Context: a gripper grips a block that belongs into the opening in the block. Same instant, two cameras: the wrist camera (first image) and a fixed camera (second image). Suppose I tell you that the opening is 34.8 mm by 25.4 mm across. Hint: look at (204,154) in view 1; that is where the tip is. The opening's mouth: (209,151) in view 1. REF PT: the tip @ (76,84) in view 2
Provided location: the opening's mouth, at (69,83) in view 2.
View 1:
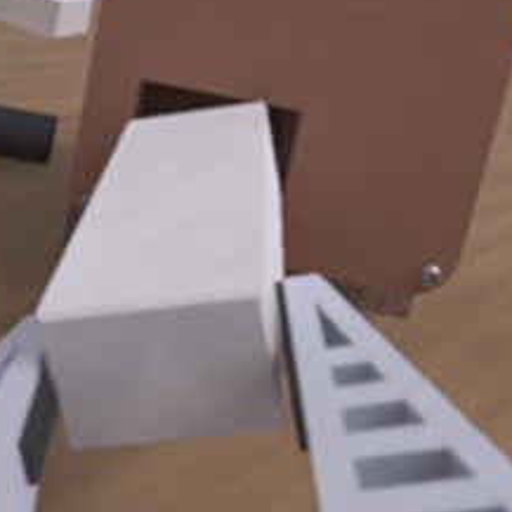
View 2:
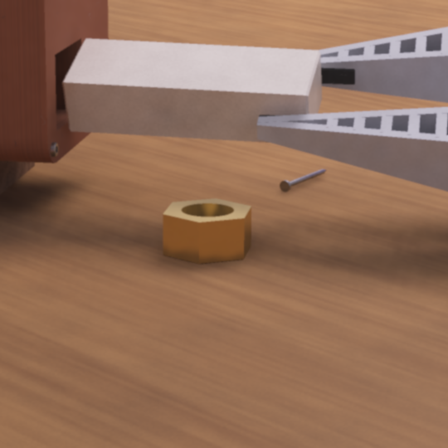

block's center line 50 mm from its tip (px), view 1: (183,260)
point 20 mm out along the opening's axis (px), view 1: (207,185)
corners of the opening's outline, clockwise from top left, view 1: (140,78), (302,111), (277,222), (119,189)
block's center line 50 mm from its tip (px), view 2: (222,92)
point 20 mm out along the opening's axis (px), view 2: (127,86)
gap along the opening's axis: 0.27 cm
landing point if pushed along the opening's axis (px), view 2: (68,83)
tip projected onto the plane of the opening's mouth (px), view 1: (204,149)
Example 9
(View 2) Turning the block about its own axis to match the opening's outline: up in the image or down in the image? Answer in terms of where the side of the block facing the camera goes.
up
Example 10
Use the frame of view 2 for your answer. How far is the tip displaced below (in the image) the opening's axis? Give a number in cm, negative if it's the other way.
0.02
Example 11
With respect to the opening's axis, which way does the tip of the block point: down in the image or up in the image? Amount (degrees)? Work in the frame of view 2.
up, 1 degree
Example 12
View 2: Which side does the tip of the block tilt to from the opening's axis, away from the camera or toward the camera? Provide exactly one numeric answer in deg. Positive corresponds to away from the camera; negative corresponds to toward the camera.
2
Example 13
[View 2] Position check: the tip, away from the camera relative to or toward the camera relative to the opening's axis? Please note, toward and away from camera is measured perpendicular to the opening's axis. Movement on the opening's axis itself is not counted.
toward
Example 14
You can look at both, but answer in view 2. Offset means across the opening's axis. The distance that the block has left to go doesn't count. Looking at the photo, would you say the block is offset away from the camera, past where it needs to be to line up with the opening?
No
